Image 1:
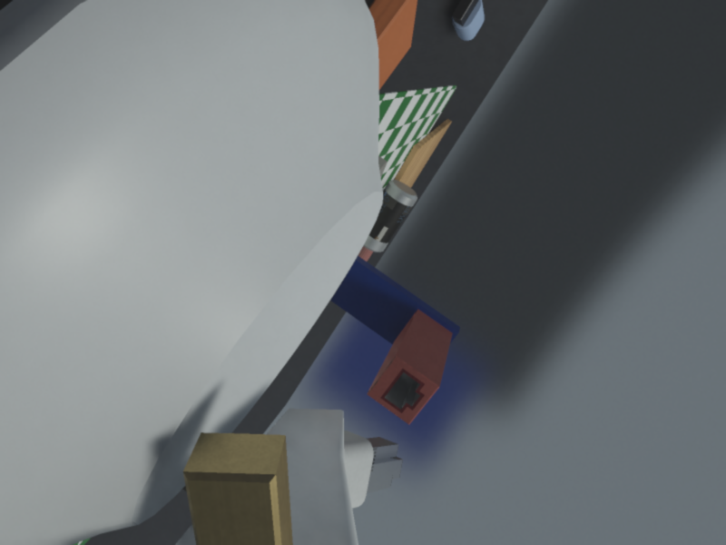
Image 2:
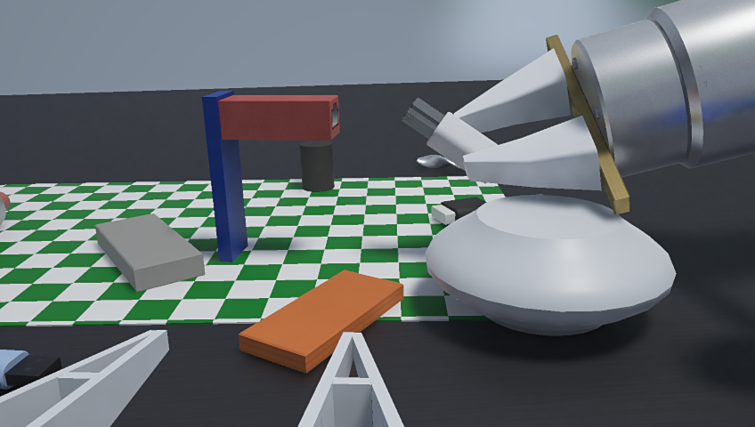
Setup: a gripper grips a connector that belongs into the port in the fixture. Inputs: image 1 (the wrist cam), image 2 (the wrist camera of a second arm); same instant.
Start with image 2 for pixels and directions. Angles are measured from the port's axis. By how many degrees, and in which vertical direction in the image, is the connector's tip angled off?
34° up

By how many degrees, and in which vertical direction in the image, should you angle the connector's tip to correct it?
34° down

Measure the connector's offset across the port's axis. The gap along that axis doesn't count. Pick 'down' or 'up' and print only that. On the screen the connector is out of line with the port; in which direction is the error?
up

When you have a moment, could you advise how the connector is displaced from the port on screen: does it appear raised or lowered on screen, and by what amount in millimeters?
Raised, 4 mm

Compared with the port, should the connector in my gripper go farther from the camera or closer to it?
It should go closer to the camera.

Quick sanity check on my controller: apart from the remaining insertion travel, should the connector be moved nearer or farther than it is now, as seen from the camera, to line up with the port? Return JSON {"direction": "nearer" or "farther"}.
{"direction": "nearer"}

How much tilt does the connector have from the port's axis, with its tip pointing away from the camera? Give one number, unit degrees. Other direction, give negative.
-1

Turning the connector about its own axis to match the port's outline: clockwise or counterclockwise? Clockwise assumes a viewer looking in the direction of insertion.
Clockwise
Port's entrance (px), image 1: (402, 391)
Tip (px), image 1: (385, 461)
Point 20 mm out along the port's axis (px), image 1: (390, 421)
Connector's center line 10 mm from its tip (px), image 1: (363, 465)
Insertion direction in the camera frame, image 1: [0.24, -0.23, 0.94]
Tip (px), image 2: (409, 108)
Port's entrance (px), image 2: (335, 117)
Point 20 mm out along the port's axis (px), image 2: (378, 117)
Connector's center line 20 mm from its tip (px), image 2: (446, 133)
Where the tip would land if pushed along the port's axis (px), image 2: (336, 108)
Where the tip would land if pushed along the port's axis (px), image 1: (406, 403)
